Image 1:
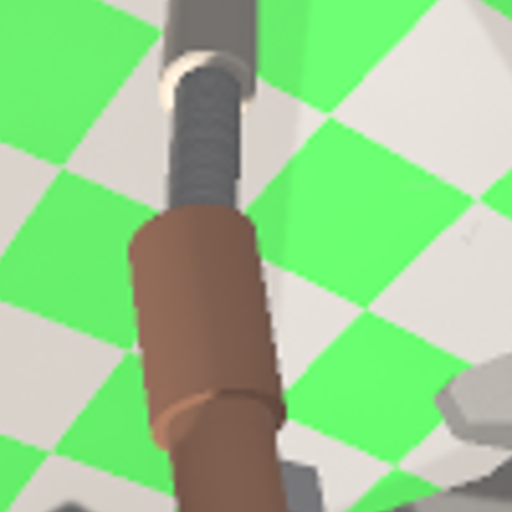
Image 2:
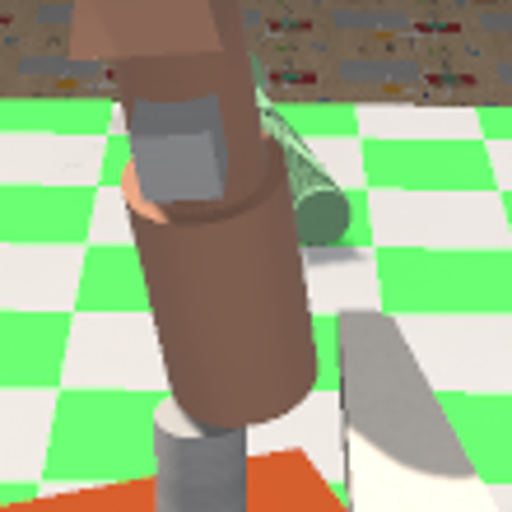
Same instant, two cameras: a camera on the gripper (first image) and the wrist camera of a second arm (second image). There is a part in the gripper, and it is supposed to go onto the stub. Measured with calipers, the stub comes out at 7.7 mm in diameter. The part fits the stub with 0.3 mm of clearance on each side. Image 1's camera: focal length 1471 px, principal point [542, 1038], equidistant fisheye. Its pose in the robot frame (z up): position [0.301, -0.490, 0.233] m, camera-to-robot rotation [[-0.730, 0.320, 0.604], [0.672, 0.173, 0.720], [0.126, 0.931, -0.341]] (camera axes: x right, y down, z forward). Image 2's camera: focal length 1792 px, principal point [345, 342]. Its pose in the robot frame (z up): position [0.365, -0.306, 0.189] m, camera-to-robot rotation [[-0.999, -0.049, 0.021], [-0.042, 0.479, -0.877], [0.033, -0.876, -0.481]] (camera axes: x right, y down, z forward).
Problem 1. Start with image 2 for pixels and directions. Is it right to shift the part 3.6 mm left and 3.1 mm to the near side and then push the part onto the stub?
Not yet. Swing the part's back end 9° right and 14° to the far side, pivoting on its leading end. Then make that move, and push it straight on.
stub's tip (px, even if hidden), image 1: [199, 265]
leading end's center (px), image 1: [192, 240]
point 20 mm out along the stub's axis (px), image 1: [196, 398]
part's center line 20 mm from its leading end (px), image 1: [216, 409]
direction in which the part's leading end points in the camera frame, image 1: [-0.21, -0.98, 0.06]
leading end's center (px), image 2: [244, 375]
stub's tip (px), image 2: [201, 413]
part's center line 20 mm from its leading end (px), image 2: [207, 189]
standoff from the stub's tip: 1.9 mm
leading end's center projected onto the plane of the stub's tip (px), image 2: [244, 394]
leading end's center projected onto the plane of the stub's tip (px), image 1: [192, 229]
